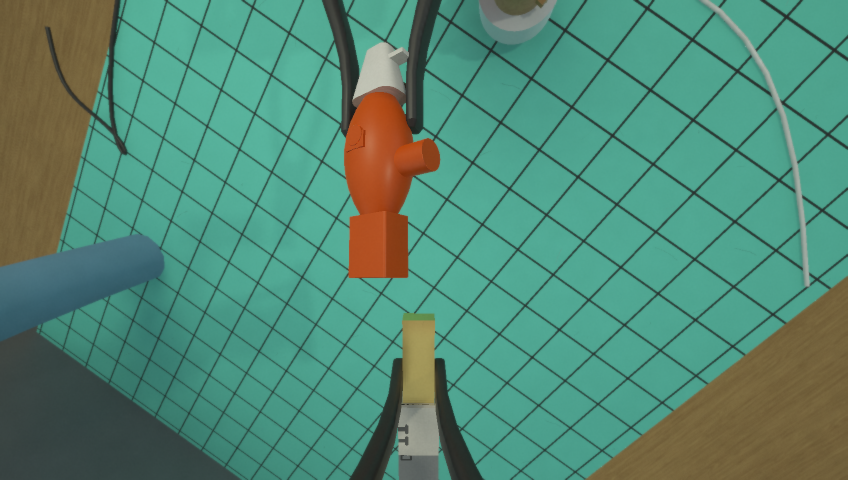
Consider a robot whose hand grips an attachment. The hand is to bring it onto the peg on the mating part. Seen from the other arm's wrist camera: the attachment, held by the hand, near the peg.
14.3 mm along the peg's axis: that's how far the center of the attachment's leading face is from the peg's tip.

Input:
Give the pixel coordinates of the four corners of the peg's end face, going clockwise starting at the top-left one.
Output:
(403, 313), (434, 313), (434, 320), (402, 320)
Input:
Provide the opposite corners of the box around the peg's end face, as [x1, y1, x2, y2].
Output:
[402, 313, 434, 320]
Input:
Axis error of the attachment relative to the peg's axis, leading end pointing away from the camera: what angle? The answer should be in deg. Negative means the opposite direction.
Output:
-16.6
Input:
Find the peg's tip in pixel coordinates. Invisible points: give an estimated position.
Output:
(418, 316)
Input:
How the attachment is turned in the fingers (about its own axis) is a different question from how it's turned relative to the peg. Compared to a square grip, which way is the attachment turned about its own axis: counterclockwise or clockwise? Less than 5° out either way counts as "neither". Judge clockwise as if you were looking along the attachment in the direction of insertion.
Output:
Clockwise
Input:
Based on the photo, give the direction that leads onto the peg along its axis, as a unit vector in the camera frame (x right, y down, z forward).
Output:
[0.00, 0.98, 0.18]
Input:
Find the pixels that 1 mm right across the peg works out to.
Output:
3.0
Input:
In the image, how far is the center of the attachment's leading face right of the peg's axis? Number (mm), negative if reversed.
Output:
-13.0
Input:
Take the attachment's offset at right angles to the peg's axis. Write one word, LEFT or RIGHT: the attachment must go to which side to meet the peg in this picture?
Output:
RIGHT
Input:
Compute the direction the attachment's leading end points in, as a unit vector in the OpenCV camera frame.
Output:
[0.01, 0.99, -0.11]
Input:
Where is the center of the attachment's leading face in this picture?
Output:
(378, 278)
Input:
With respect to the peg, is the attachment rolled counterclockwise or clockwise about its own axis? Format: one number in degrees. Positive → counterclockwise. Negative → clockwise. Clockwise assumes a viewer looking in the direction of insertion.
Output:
-34.9
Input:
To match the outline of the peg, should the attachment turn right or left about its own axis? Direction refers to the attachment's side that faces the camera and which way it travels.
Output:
Right
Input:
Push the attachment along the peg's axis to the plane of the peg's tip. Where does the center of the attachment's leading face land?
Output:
(379, 320)
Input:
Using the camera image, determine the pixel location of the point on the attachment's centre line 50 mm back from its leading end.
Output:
(379, 128)
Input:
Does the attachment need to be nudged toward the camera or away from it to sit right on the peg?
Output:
Away from it
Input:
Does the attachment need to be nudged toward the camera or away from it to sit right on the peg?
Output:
Away from it
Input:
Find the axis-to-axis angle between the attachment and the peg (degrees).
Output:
16.7°
